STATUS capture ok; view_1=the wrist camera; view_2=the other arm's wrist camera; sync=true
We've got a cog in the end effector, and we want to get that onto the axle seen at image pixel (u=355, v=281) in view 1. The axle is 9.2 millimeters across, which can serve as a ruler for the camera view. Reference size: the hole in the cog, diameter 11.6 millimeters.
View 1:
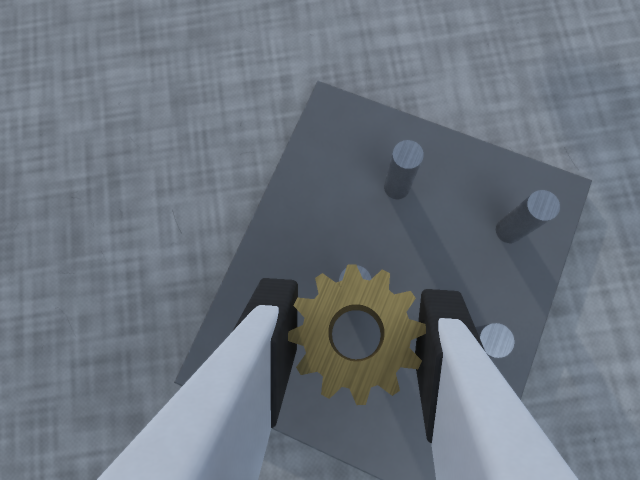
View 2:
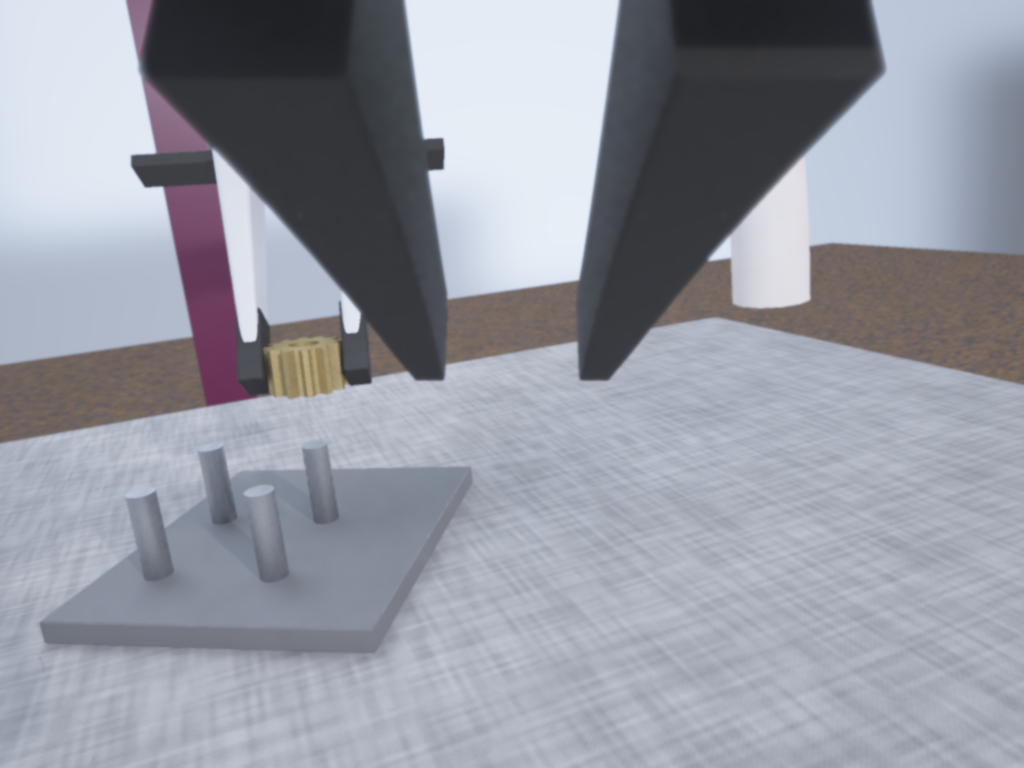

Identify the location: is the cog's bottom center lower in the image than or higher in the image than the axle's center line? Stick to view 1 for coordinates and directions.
Lower

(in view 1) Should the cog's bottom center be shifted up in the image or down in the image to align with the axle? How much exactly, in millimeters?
Up, 15.4 mm

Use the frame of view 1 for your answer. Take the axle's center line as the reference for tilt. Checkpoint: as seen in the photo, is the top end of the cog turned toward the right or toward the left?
left

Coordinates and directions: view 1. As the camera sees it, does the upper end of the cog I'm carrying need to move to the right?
Yes
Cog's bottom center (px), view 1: [356, 334]
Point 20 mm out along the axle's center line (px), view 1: [357, 269]
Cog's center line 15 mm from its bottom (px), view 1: [356, 332]
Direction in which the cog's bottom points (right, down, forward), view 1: [0.07, 0.21, 0.97]
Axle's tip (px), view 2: [314, 444]
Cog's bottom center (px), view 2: [309, 388]
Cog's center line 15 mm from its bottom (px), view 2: [304, 349]
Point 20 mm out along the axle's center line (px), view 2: [305, 391]
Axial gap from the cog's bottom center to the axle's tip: 17.0 mm
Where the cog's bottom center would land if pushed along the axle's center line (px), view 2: [316, 431]
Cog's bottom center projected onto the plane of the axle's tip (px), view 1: [354, 336]

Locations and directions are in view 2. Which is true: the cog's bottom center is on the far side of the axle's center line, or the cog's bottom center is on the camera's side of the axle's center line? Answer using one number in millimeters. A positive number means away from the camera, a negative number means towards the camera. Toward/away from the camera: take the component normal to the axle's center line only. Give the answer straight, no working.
15.4

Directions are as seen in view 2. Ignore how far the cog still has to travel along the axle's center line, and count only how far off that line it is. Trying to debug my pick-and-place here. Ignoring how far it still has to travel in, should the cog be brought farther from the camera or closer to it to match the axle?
Closer
